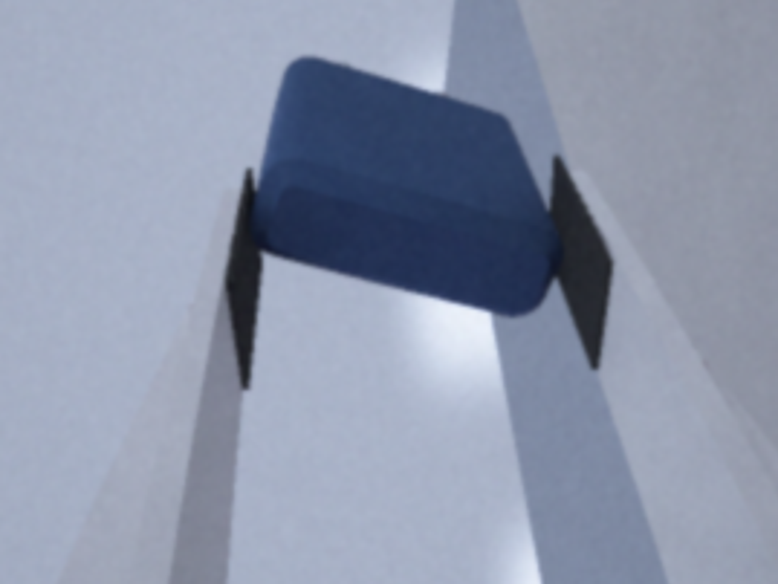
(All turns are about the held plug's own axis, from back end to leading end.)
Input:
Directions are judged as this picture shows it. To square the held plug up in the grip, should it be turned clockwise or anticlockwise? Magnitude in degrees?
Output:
Anticlockwise, 20°

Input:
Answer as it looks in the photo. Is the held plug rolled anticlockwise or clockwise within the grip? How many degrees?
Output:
Clockwise, 20°

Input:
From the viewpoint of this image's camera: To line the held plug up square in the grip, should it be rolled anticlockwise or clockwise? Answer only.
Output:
Anticlockwise
